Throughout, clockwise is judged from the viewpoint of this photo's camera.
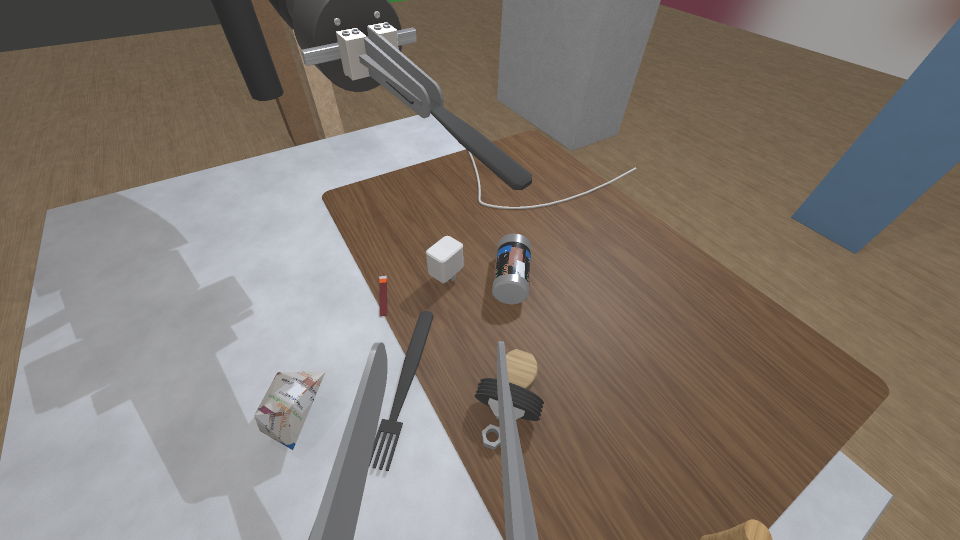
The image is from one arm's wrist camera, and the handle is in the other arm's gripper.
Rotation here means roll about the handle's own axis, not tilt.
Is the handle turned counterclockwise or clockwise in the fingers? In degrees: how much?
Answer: counterclockwise, 12°

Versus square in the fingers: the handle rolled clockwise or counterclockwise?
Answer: counterclockwise
